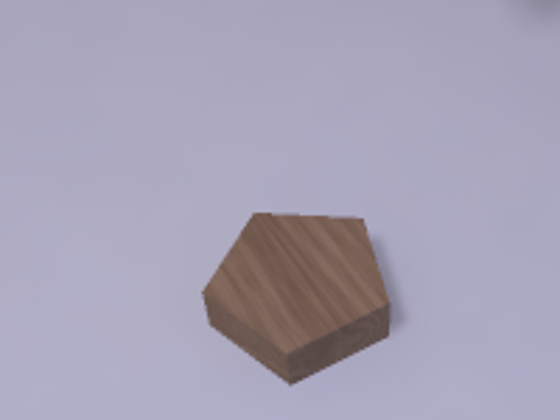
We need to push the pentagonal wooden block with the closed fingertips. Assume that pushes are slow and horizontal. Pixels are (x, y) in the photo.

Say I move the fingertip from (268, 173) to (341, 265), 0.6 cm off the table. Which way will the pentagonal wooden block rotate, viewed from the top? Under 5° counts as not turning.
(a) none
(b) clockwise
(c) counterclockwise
b
